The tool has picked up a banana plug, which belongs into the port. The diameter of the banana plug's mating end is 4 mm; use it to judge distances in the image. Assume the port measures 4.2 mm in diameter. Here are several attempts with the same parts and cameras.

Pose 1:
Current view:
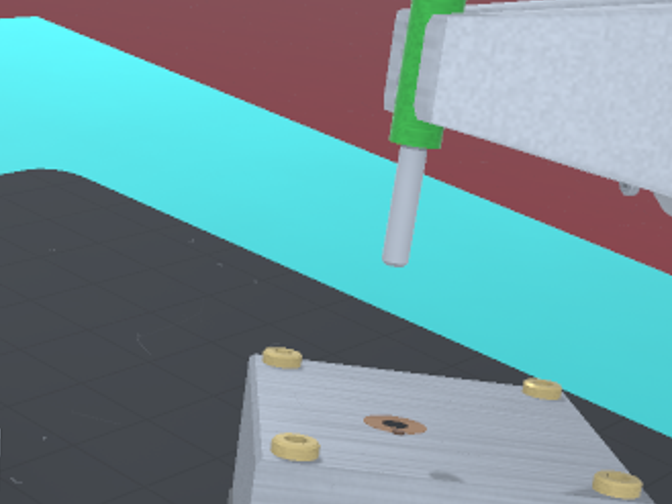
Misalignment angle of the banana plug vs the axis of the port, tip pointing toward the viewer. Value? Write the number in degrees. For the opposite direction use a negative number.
-1
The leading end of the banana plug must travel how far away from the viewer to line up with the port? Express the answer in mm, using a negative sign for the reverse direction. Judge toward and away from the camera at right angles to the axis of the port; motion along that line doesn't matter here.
2
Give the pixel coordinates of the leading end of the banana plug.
(394,265)

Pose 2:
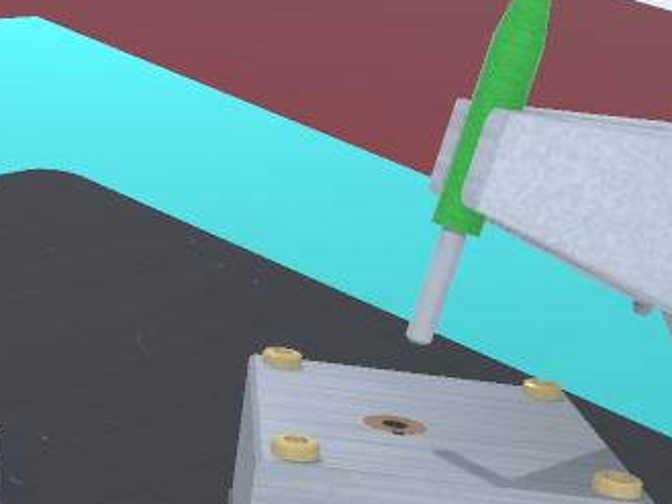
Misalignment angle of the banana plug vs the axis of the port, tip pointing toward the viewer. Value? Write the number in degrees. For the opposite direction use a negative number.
4
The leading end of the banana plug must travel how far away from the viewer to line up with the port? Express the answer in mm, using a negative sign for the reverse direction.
0
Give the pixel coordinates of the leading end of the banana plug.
(416,342)

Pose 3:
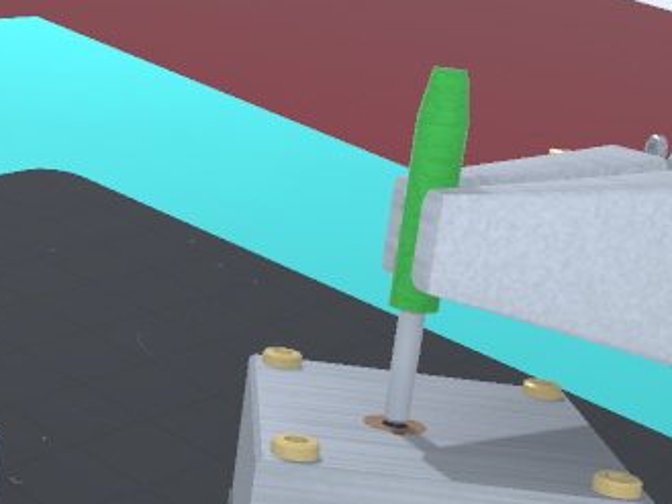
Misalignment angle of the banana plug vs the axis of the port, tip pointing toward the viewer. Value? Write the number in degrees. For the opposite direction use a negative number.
0
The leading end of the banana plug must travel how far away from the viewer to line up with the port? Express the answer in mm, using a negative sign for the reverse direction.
0
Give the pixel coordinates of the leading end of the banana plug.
(395,421)

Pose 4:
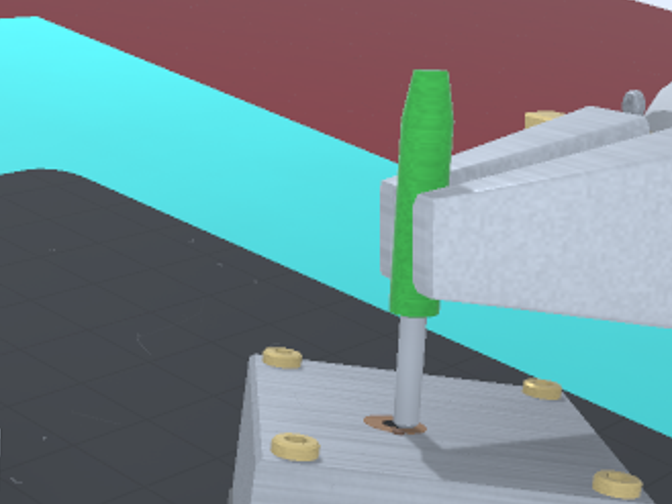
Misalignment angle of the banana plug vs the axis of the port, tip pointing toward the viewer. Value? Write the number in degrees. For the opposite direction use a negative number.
-2
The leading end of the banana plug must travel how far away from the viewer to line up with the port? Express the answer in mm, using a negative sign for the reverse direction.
1
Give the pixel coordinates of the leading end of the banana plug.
(405,425)

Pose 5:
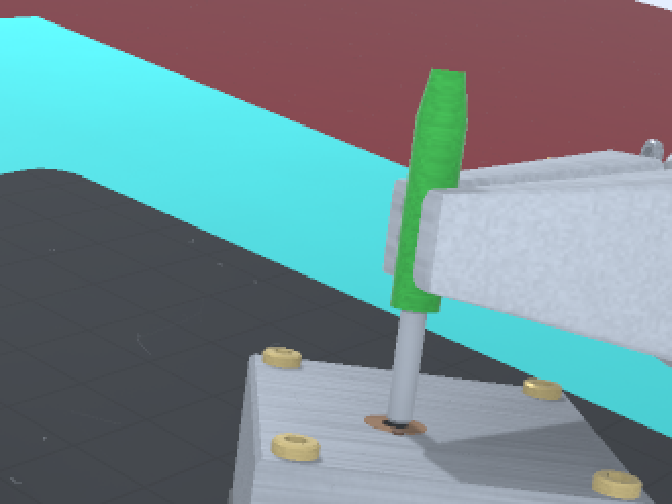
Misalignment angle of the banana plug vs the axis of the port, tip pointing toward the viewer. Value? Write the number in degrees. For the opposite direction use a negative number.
2
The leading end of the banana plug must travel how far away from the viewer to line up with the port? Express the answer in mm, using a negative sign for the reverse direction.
-1
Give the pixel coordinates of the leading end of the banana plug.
(398,422)

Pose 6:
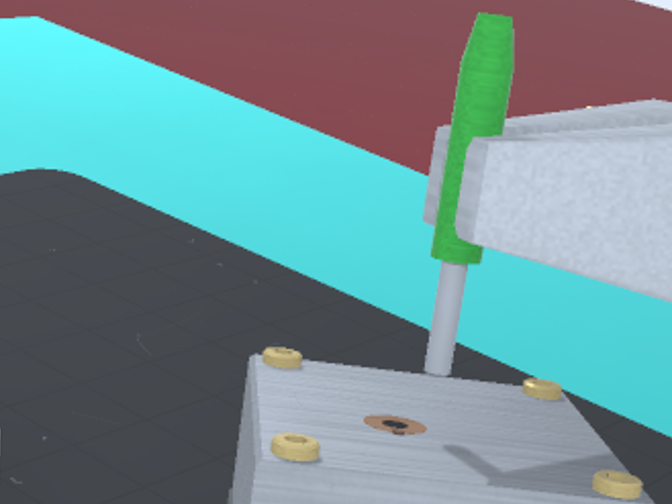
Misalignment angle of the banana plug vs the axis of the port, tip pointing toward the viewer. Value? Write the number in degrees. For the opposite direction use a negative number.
0
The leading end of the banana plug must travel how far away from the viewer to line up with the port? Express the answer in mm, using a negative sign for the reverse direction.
1
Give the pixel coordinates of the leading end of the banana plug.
(436,375)

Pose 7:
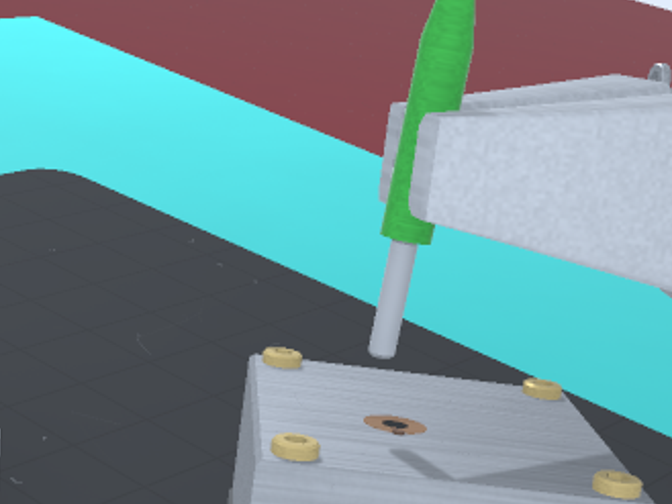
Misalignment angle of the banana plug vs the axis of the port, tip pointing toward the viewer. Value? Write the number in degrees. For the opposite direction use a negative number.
1
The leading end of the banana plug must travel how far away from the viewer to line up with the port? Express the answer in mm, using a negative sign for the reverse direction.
5
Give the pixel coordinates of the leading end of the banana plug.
(380,356)

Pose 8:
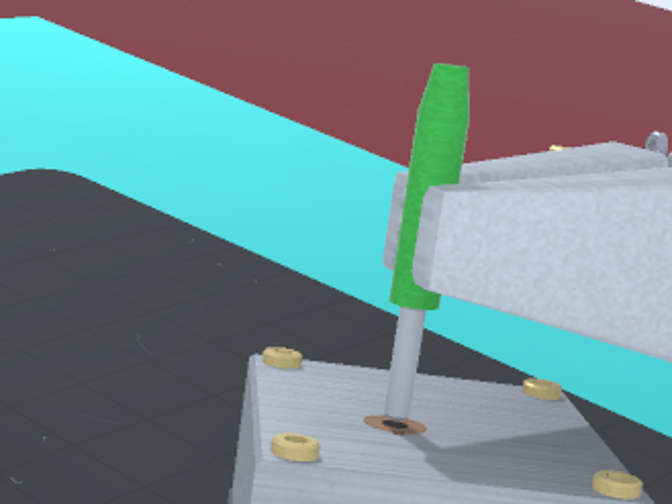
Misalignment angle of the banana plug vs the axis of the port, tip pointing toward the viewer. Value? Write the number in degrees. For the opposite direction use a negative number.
0
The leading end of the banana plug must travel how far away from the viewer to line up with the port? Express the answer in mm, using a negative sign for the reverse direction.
0
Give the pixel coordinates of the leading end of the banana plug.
(395,417)
